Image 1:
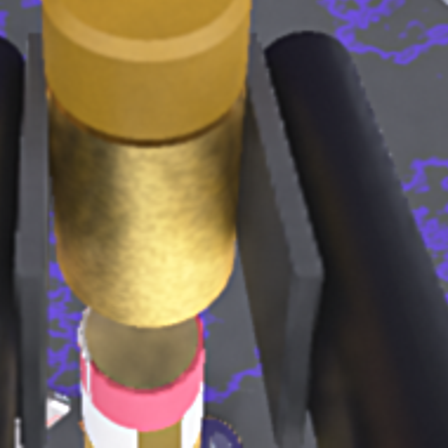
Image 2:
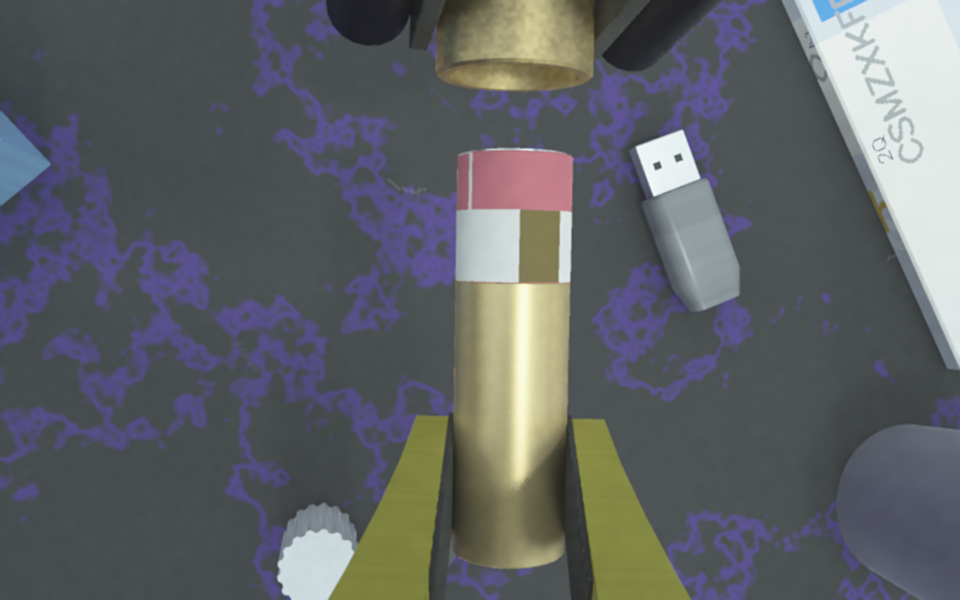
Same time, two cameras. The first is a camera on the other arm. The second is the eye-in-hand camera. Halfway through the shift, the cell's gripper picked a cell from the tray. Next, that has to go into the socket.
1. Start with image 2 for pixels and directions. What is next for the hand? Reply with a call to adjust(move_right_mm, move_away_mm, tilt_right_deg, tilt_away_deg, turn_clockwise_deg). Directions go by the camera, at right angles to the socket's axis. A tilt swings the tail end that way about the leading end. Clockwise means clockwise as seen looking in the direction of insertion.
adjust(-0.3, 3.9, 0, 0, 0)
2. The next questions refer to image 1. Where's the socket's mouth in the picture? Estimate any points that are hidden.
(144, 244)
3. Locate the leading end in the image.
(141, 331)
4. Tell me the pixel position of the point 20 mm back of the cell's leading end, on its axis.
(141, 429)
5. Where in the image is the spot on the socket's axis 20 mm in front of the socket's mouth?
(144, 349)
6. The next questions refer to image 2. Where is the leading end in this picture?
(515, 154)
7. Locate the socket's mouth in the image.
(514, 77)
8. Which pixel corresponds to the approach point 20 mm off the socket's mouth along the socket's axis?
(510, 234)
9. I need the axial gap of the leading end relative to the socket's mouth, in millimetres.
10.1 mm
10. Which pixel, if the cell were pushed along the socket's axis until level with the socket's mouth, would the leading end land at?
(516, 71)
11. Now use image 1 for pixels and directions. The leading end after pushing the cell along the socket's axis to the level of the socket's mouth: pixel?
(141, 276)
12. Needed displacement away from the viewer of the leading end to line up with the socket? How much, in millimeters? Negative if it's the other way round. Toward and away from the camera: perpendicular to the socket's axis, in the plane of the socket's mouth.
+3.9
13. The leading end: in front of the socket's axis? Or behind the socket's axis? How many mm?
In front, 3.9 mm
